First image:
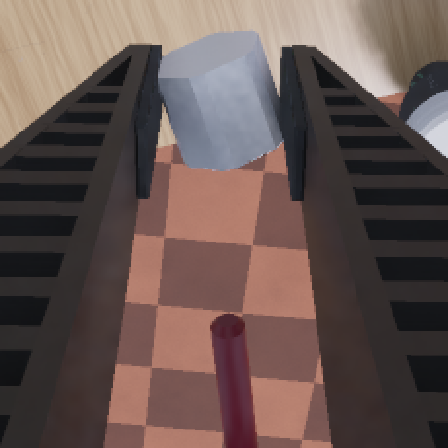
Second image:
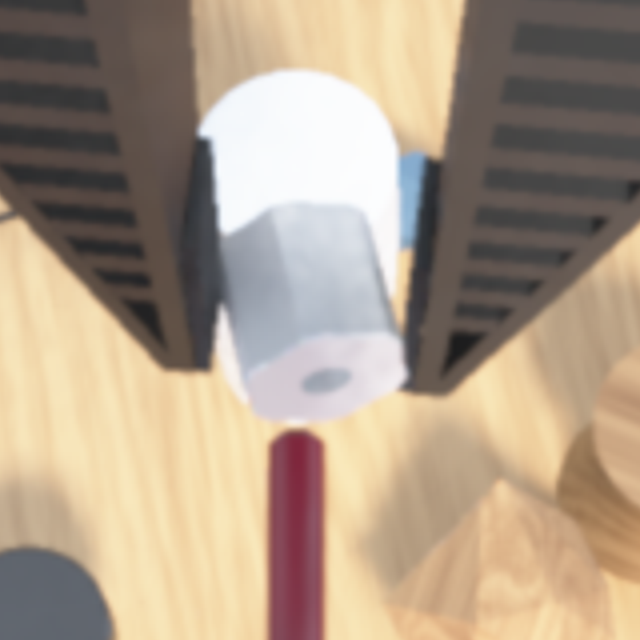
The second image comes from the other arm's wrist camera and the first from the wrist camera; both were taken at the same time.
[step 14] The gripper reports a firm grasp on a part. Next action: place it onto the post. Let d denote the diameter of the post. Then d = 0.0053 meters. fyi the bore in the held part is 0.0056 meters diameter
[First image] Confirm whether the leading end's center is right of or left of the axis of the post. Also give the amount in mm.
Right, 4.4 mm
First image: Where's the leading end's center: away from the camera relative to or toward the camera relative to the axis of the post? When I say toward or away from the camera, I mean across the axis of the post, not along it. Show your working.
The first image: leading end at [236, 143], post at [227, 320]
The second image: leading end at [326, 381], post at [296, 434]
Let g be the gap along the axis, d the offset away from the first image's camera, and s the offset to the right in the first image
s ≈ 4.4 mm
In the first image it looks 27.4 mm out along the axis: 0.77 g + 0.64 d - 0.01 s = 27.4
In the second image it looks 5.6 mm out along the axis: 0.91 g - 0.42 d - 0.02 s = 5.6
Solving: g = 16.7 mm, d = 22.7 mm
Answer: Away
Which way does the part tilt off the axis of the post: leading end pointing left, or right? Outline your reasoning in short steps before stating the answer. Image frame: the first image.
Leading end at [236, 143]
10 mm back along its center line: [218, 90]
If it were straight, that would be at [231, 89]
The difference has a component of 12.8 px left
At about 6.05 px/mm, that's 12.8 / 6.05 = 2.1 mm
Its tail end leans asin(2.1 / 10) = 12° that way, so its leading end points right
Answer: Right
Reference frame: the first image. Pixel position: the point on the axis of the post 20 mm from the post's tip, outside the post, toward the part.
[214, 203]
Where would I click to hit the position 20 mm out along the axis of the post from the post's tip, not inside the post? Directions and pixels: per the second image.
[297, 239]
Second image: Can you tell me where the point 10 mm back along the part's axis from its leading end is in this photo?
[306, 301]
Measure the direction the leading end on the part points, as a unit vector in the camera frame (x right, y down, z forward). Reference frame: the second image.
[0.21, 0.90, -0.37]
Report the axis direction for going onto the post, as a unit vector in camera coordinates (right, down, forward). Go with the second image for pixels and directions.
[-0.01, 0.94, -0.33]
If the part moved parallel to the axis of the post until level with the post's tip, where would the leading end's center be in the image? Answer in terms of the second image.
[326, 528]
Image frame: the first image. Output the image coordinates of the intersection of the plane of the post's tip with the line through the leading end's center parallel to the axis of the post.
[244, 227]
